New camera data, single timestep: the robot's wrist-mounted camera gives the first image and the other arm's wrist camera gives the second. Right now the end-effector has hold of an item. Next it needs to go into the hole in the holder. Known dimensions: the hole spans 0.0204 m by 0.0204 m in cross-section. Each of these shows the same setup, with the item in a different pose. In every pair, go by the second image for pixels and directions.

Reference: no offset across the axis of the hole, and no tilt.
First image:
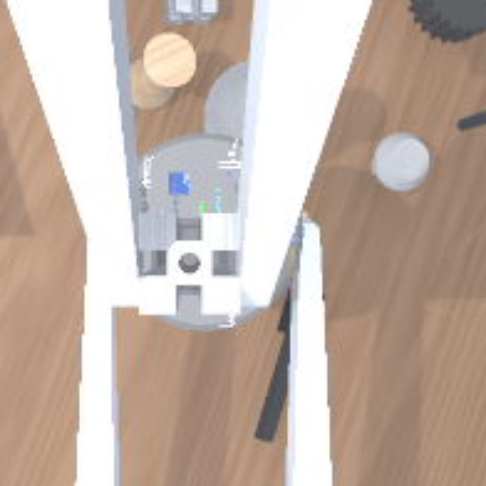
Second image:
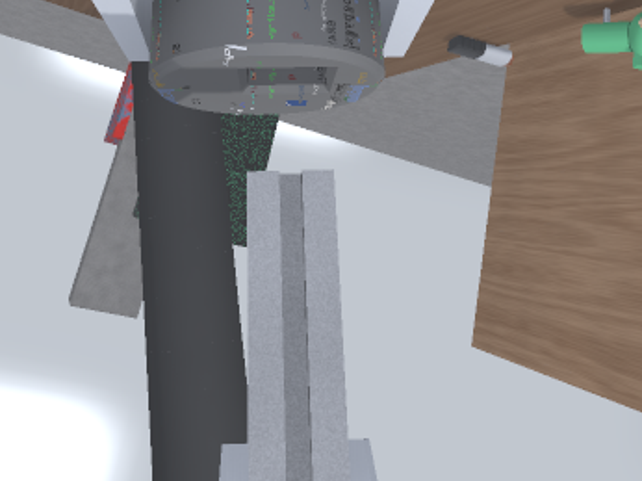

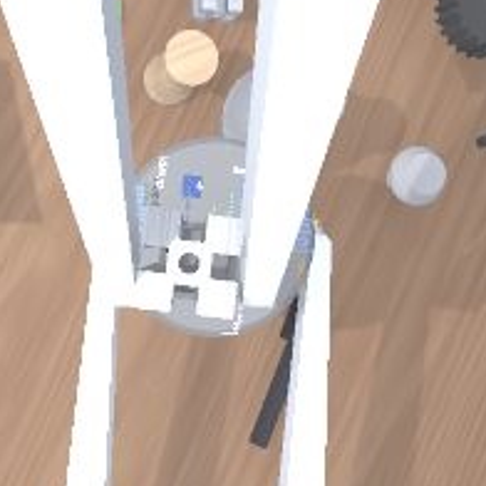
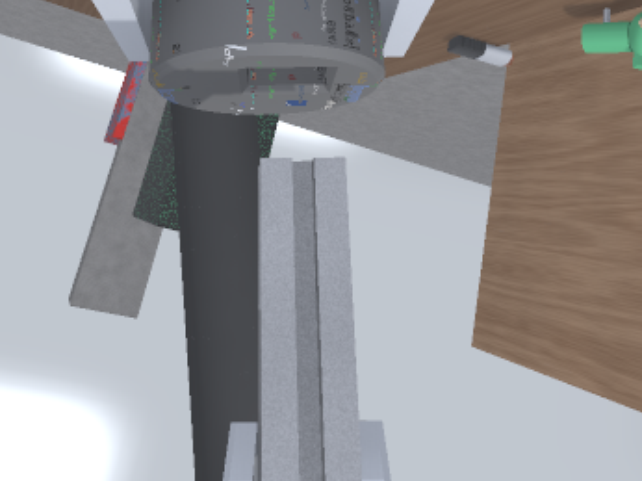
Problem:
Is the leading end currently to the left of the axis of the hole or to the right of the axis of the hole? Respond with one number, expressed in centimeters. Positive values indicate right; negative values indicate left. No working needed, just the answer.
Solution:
+0.25

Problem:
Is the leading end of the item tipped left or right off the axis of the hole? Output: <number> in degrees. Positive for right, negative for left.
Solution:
0

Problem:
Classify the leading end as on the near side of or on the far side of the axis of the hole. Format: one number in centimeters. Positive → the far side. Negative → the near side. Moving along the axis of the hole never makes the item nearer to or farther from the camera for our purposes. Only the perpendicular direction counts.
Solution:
+0.15

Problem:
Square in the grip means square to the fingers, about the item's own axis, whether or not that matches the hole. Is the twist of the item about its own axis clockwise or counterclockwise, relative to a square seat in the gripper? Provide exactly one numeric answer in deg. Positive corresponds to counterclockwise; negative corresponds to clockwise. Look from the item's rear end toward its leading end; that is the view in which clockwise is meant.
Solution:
-7

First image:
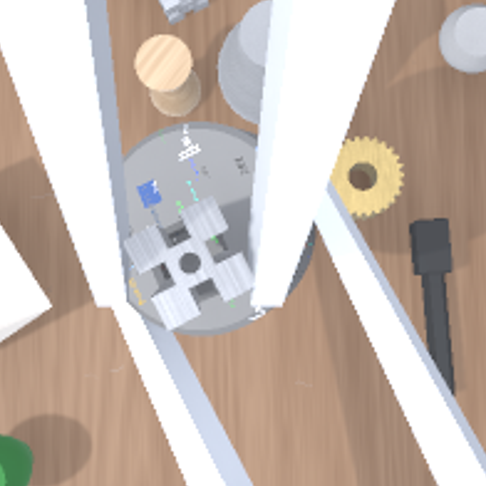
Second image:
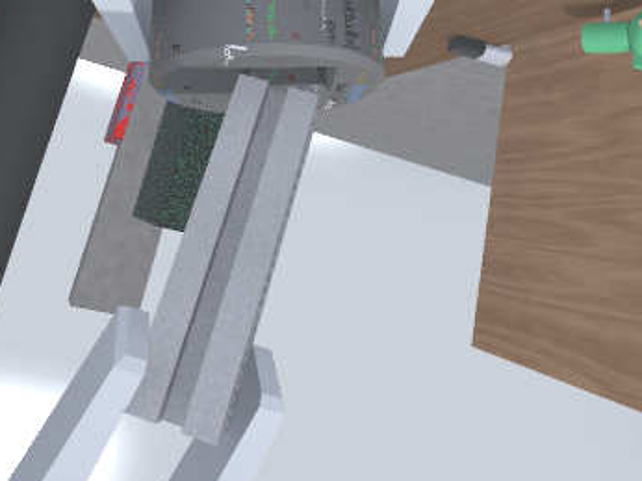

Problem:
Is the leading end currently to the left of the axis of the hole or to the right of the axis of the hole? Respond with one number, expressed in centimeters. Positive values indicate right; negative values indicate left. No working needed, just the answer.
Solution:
-0.17

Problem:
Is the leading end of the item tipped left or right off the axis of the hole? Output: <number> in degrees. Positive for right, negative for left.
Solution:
+18

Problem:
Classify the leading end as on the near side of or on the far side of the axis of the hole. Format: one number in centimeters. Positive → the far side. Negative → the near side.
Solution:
+0.07

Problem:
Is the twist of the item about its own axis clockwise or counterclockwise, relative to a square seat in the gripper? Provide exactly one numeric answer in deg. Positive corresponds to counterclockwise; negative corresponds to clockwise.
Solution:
+27

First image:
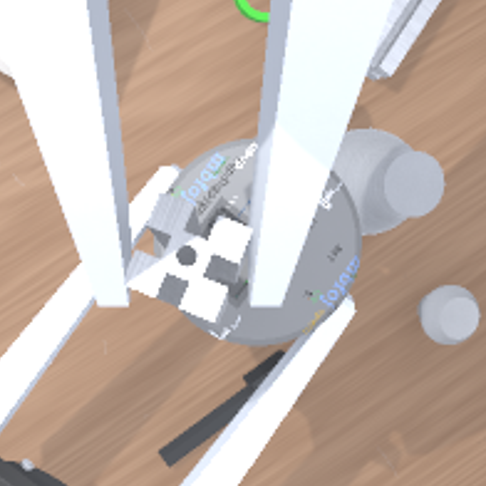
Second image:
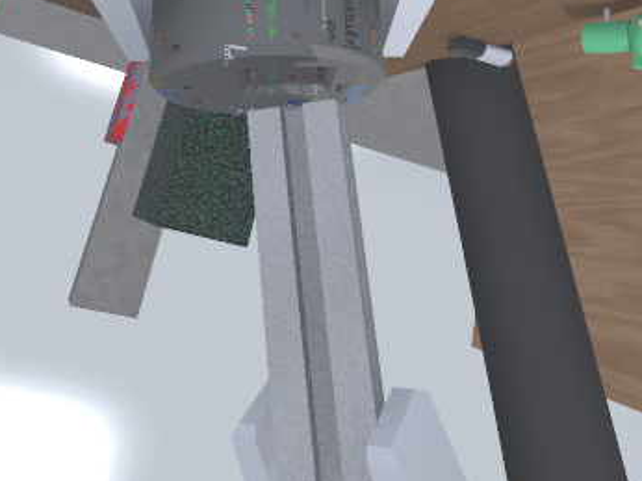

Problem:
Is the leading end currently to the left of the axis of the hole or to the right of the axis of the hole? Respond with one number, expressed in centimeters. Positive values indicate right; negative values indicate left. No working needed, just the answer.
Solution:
+0.30

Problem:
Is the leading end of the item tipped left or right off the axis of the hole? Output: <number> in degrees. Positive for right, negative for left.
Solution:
-4

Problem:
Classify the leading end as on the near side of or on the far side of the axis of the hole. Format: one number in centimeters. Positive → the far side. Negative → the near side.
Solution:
-1.15

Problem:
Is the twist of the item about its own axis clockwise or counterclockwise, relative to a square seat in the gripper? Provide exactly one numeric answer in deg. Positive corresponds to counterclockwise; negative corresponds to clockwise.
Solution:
-23

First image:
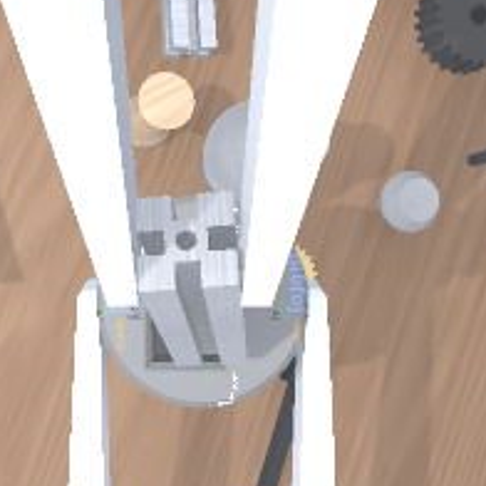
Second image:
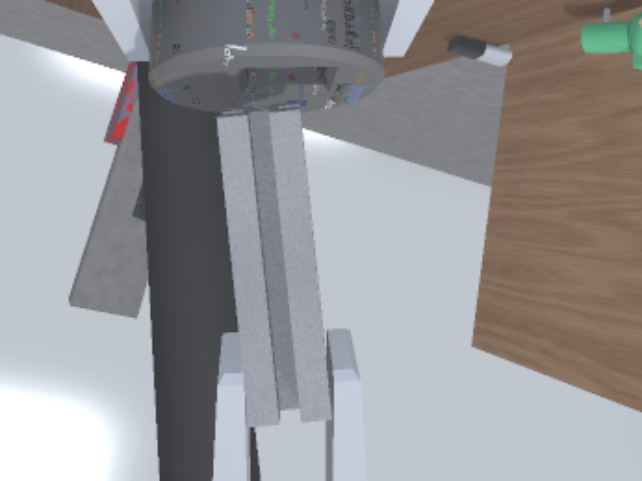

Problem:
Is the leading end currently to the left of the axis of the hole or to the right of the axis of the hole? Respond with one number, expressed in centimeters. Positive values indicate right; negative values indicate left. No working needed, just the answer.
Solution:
-0.68

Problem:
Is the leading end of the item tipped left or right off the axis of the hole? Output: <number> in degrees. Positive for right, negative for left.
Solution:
-5

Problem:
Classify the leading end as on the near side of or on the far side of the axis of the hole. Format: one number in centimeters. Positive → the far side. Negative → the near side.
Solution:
+0.04

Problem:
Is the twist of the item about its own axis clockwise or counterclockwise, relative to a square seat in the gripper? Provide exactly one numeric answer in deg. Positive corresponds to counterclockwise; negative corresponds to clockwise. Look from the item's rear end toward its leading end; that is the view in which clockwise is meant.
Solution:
+3

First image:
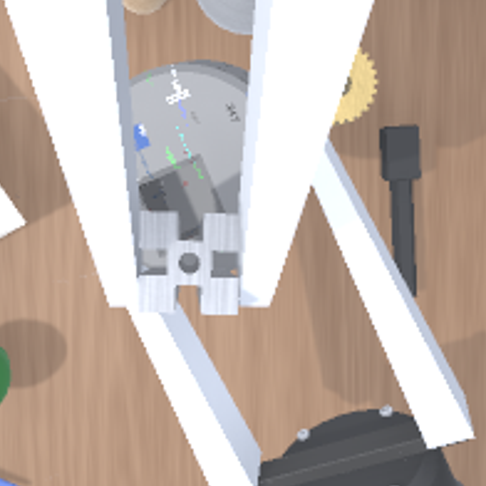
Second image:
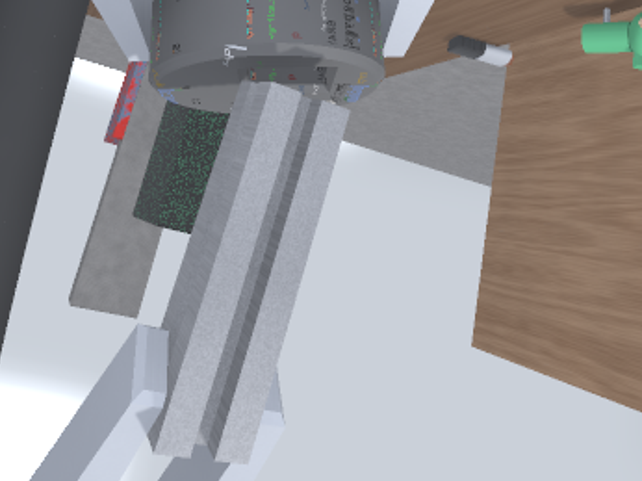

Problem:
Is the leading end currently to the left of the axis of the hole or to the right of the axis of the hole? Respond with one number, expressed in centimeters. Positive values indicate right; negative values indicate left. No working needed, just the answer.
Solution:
+0.16

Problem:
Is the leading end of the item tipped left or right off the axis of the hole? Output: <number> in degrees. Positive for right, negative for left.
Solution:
+19

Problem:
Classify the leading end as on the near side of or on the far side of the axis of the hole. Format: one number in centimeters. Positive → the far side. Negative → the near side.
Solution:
-1.39

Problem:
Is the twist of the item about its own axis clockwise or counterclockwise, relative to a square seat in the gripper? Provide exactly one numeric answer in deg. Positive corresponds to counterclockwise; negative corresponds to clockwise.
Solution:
-2
